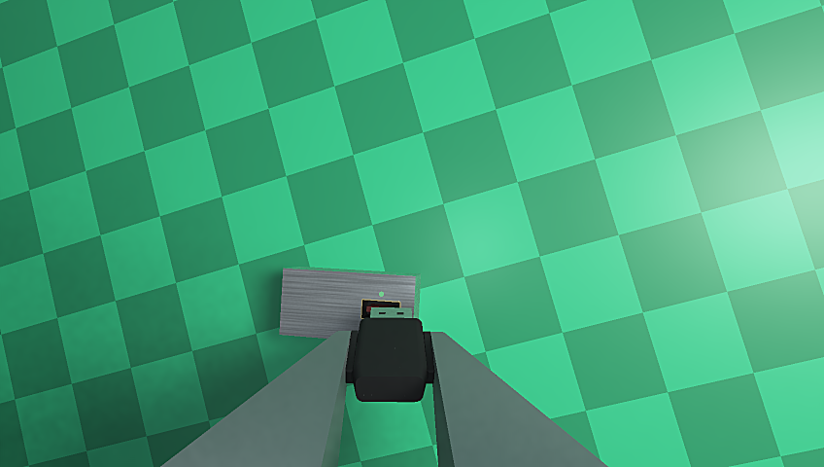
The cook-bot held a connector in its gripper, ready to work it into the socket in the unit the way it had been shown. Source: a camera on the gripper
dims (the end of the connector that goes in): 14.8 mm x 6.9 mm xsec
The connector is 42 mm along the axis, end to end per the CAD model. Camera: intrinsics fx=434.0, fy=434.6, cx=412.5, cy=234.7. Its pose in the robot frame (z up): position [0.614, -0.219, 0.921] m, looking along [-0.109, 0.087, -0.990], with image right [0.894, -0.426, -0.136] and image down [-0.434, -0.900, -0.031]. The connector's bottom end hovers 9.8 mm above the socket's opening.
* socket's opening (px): (380, 310)
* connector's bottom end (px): (391, 315)
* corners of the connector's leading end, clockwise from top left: (371, 307), (411, 307), (410, 324), (371, 323)
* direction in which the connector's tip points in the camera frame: [-0.04, -0.32, 0.95]
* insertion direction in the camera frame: [0.14, 0.03, 0.99]
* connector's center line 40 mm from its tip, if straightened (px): (364, 337)
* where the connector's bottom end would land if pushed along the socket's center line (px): (395, 311)
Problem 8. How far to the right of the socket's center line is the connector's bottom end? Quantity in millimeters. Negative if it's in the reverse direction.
6.1
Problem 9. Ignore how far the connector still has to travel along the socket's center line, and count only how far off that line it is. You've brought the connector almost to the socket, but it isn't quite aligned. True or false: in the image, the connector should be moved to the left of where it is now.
True
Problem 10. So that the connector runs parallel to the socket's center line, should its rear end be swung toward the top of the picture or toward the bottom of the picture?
up
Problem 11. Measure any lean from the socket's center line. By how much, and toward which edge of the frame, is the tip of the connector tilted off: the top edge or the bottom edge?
20.6° toward the top edge
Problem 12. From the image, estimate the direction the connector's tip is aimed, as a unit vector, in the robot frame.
[0.00, 0.39, -0.92]
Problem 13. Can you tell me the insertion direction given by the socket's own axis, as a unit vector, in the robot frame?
[0.00, 0.00, -1.00]
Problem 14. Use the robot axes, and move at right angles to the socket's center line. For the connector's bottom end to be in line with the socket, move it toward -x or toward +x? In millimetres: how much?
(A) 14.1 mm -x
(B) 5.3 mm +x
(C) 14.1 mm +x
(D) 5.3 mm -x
D
